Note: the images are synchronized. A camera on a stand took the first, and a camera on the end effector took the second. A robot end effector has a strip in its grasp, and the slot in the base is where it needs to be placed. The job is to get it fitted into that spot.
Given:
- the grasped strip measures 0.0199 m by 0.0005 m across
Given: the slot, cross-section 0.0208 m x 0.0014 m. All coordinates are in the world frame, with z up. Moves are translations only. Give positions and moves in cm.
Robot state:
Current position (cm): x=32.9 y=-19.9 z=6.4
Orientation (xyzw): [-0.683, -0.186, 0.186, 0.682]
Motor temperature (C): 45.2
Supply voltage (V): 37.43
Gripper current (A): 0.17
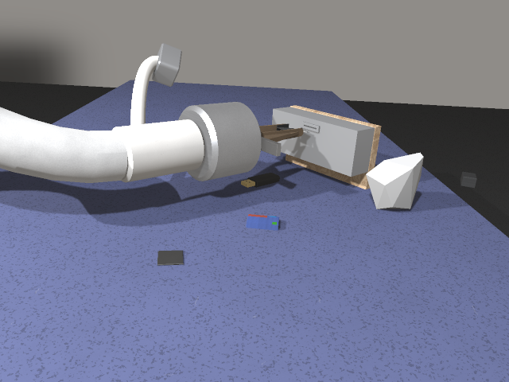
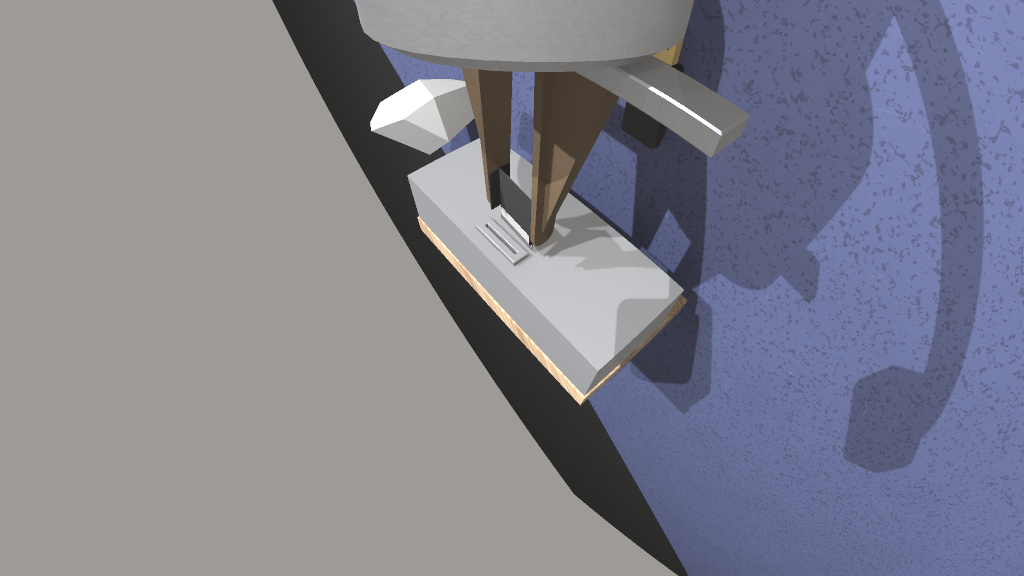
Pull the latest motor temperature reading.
45.2 C
